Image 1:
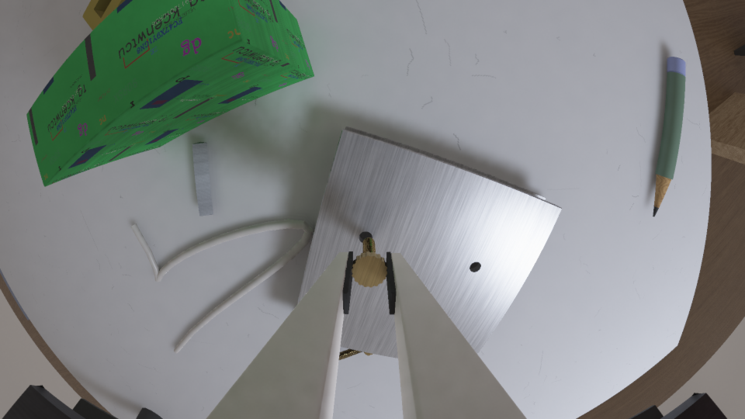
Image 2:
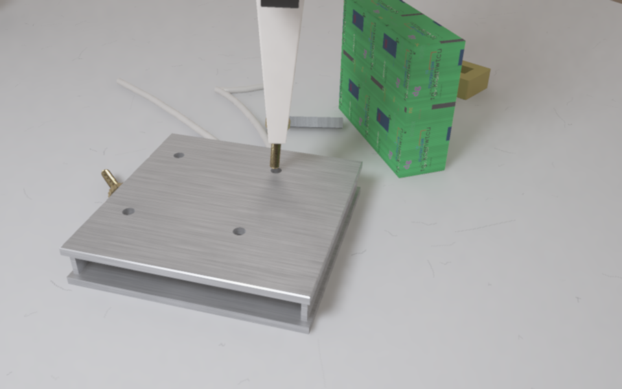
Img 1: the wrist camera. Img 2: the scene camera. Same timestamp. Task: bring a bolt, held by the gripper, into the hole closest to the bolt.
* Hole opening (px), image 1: [365, 237]
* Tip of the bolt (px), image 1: [368, 242]
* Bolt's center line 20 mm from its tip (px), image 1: [369, 259]
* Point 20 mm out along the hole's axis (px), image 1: [364, 256]
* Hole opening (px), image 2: [276, 170]
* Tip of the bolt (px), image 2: [274, 166]
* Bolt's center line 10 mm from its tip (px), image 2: [275, 151]
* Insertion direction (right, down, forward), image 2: [-0.02, 0.83, 0.55]
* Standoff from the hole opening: 3.9 mm
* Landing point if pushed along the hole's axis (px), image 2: [274, 171]
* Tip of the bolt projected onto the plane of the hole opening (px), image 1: [369, 239]
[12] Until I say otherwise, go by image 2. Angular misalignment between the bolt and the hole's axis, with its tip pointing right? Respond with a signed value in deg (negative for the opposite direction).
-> -5
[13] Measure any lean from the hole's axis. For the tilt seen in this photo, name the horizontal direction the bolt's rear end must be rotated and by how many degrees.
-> Left, 5°
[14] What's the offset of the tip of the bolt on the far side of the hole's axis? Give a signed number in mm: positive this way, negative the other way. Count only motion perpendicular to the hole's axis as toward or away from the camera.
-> -1.7
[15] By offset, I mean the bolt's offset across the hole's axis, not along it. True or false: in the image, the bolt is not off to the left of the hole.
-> False
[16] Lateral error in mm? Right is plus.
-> -1.0 mm
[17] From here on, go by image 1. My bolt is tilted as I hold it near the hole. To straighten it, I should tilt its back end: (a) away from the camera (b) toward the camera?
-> a
